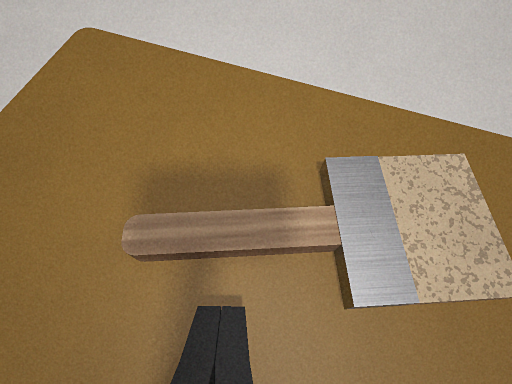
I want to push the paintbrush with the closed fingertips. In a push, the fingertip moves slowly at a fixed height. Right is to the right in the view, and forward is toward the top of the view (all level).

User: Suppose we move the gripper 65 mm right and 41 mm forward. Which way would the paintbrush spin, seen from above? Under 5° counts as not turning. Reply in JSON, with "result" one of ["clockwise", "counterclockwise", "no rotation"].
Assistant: {"result": "no rotation"}

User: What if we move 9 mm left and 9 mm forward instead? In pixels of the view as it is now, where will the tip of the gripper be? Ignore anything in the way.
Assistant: [200, 294]
